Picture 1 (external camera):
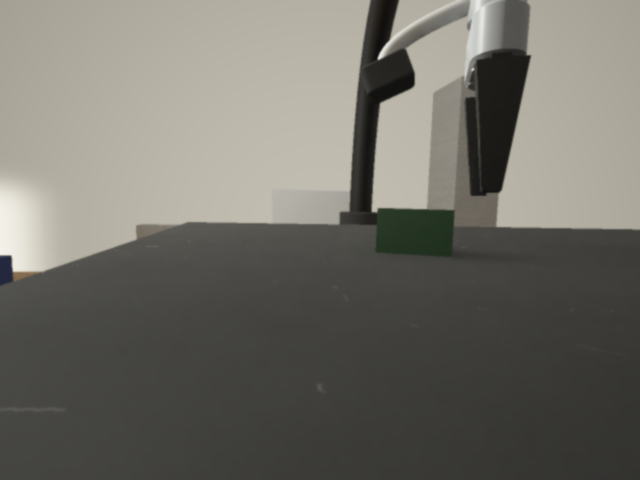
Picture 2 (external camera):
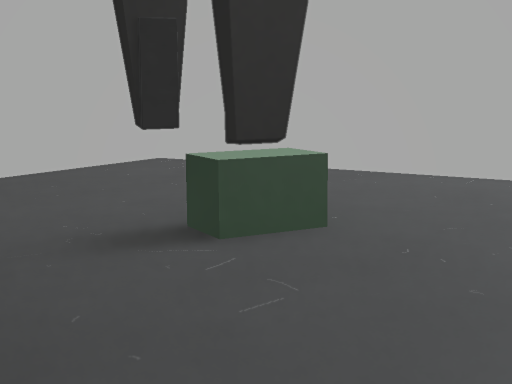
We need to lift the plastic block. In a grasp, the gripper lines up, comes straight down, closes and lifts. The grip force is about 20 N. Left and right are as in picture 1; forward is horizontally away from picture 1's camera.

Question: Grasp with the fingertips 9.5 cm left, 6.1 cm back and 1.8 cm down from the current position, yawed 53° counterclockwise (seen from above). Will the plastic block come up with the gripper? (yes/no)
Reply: no
